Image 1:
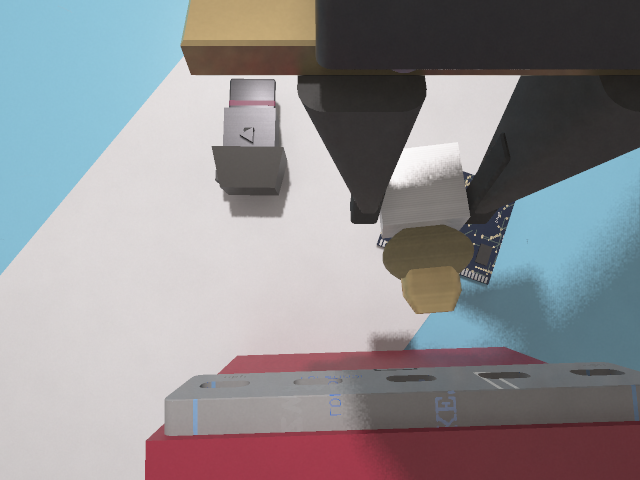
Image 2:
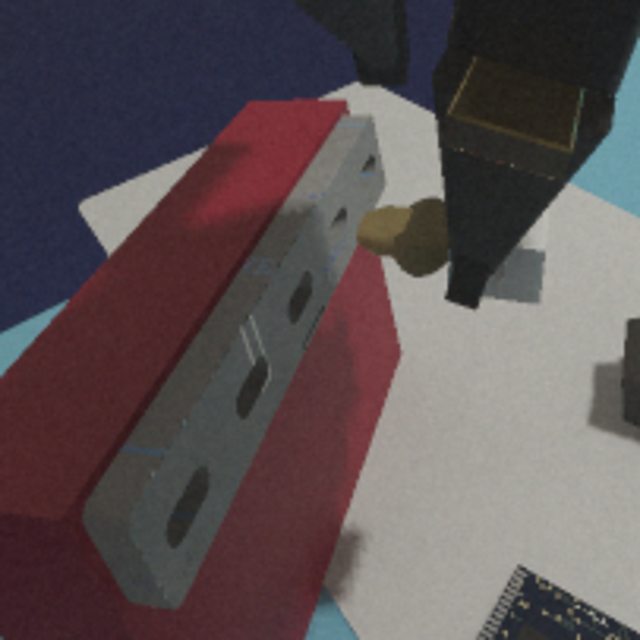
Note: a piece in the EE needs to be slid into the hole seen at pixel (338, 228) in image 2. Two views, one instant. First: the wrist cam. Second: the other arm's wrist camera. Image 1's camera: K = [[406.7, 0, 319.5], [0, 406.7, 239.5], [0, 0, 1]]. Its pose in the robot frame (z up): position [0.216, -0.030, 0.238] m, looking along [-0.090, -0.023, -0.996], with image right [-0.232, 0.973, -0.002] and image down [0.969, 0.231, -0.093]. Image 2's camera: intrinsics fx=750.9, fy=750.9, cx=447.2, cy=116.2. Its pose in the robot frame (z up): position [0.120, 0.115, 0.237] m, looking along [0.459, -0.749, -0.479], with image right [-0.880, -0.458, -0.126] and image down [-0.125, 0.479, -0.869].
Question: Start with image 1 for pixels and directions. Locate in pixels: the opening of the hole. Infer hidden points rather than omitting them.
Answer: (318, 381)
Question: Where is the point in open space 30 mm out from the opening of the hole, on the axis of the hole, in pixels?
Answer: (315, 287)
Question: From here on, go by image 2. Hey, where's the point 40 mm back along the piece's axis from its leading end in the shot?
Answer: (527, 248)
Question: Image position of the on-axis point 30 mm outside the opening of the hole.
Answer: (434, 231)
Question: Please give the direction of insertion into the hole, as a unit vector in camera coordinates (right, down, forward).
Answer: [-0.97, 0.01, 0.25]
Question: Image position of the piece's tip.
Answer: (362, 227)
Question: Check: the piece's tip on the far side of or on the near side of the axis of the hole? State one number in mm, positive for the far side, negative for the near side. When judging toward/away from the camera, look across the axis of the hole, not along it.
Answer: -41
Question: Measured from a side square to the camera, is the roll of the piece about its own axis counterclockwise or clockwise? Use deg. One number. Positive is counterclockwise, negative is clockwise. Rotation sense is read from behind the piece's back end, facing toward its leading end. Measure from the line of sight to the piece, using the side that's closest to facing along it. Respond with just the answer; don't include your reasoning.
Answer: 33.2
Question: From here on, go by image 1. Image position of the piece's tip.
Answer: (434, 312)
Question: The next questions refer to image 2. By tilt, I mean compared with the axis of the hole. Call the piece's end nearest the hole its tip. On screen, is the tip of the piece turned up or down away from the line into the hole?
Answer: up
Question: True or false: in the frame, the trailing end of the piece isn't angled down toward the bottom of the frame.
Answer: False
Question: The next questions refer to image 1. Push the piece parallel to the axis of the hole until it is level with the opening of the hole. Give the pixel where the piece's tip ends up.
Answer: (439, 402)
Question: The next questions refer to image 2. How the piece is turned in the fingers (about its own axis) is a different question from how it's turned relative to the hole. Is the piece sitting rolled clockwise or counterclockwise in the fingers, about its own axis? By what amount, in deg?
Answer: clockwise, 7.3 degrees
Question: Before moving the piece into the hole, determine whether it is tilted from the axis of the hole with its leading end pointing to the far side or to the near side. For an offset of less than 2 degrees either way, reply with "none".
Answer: near side
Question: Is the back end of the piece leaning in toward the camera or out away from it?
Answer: away
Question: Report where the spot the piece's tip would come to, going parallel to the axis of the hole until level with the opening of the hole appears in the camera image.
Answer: (275, 224)
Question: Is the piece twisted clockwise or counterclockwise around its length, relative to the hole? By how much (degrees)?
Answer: clockwise, 6.8 degrees
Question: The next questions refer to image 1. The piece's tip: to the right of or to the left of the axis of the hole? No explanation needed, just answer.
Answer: right
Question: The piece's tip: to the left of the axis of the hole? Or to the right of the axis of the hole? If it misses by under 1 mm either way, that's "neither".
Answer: right
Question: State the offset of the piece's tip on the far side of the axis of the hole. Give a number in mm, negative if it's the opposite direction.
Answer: -22
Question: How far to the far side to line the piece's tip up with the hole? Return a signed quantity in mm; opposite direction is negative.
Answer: 22
